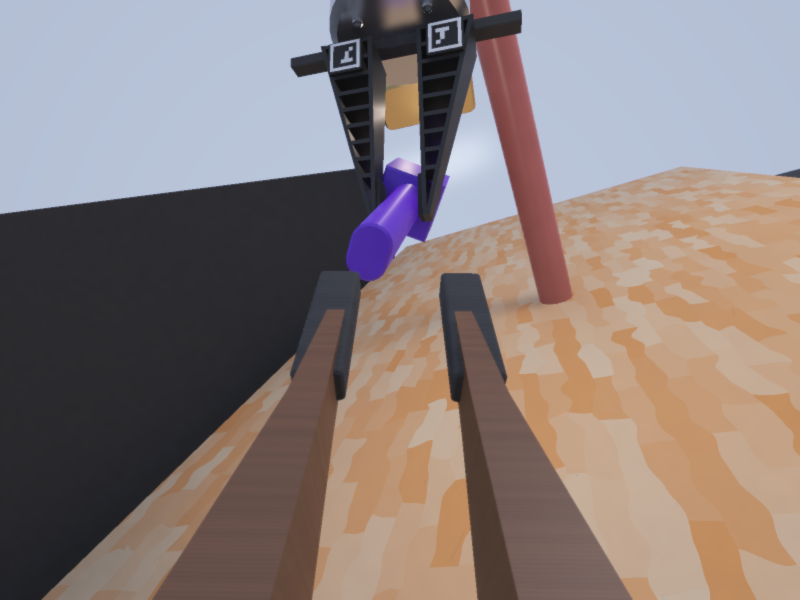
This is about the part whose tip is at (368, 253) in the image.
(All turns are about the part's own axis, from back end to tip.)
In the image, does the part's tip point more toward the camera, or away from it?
Toward
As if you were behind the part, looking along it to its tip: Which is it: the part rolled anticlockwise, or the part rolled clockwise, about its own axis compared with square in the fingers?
Anticlockwise
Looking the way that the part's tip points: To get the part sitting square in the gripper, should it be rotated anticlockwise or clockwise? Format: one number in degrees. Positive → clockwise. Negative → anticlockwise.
26
